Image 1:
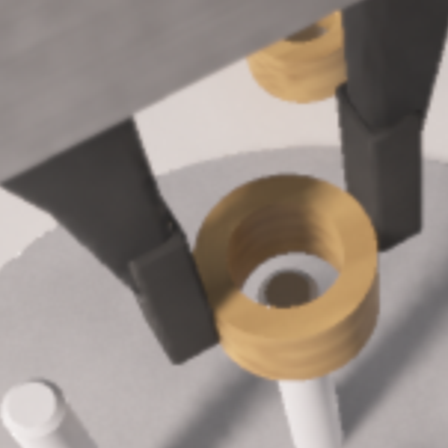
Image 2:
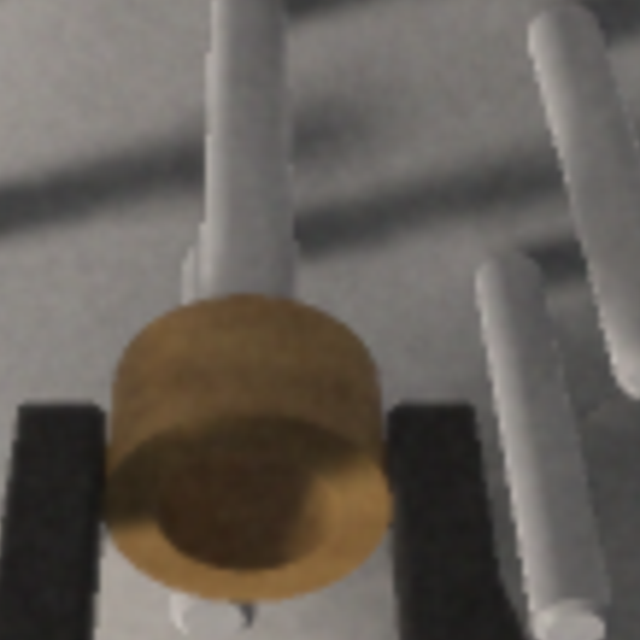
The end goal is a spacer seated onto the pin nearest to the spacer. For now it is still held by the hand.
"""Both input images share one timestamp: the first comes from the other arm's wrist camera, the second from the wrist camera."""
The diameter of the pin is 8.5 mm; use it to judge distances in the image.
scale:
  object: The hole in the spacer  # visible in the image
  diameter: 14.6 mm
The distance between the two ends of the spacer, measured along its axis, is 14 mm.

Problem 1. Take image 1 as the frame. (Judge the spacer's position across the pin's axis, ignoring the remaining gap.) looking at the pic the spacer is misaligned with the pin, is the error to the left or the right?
to the right
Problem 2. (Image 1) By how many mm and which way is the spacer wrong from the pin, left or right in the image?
0.7 mm right
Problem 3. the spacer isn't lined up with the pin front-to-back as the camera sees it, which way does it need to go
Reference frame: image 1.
back, away from the camera
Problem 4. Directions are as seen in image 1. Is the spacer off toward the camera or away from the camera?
toward the camera
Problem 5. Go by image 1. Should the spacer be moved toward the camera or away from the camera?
away from the camera
